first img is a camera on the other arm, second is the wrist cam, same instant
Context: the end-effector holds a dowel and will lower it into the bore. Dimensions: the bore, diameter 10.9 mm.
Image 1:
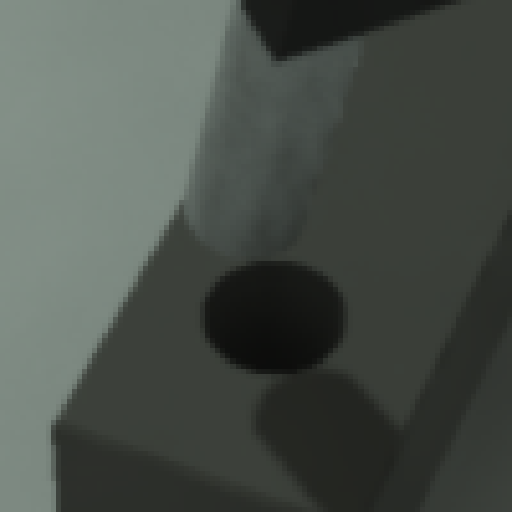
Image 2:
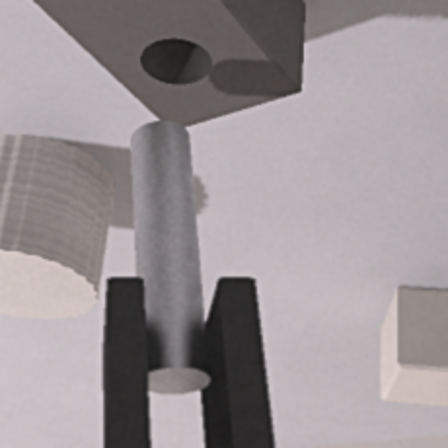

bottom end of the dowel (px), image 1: (245, 208)
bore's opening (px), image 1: (274, 316)
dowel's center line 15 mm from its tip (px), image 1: (283, 73)
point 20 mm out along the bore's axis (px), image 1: (283, 131)
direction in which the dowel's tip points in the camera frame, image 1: [-0.10, 0.44, 0.89]
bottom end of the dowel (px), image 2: (160, 139)
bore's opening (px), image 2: (176, 62)
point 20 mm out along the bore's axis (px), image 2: (161, 175)
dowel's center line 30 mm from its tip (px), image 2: (171, 322)
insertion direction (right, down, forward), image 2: [0.15, -0.89, 0.43]
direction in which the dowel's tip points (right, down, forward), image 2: [0.00, -0.86, 0.51]
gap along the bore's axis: 12.6 mm
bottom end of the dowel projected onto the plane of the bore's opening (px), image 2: (169, 71)
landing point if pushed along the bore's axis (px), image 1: (241, 320)
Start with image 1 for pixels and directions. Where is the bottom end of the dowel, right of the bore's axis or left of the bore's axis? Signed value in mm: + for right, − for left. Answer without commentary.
-2.4
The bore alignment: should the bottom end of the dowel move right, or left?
right
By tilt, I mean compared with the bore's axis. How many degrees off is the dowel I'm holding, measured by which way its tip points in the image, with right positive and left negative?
-9°
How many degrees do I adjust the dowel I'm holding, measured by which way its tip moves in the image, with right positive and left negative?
9°
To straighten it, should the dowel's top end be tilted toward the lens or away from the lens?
Away from the lens, 5 degrees.
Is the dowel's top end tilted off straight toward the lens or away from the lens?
Toward the lens, 5 degrees.
